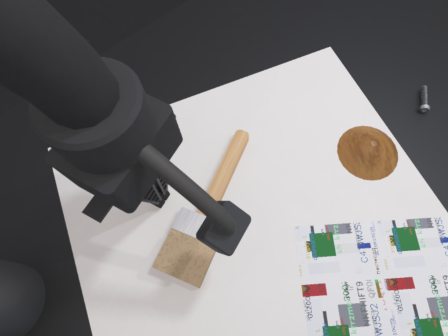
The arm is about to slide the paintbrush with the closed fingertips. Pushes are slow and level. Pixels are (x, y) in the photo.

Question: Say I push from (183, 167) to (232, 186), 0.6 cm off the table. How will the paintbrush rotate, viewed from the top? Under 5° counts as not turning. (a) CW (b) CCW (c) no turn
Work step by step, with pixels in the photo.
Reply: In the photo, it goes mostly right.
The center of mass is at (204, 216).
The push's line passes above the center of mass.
Pushing right, above the center of mass, turns it clockwise.
Answer: a
